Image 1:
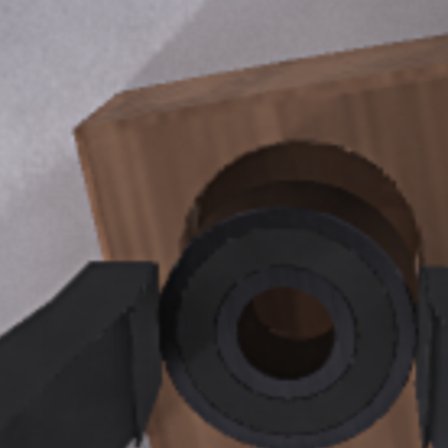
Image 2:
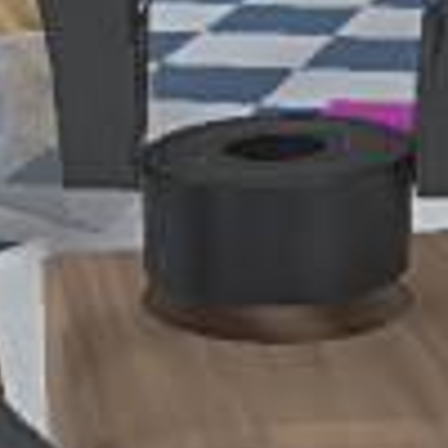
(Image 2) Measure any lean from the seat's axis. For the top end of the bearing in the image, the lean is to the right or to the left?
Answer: left
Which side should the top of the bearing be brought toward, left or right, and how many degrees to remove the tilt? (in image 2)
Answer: Right, 1.9°
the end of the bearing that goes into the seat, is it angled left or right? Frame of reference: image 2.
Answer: right
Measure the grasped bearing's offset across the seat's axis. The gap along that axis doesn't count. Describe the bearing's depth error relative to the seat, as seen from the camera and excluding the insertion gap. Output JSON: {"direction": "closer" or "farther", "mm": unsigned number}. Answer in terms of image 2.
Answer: {"direction": "closer", "mm": 4.1}
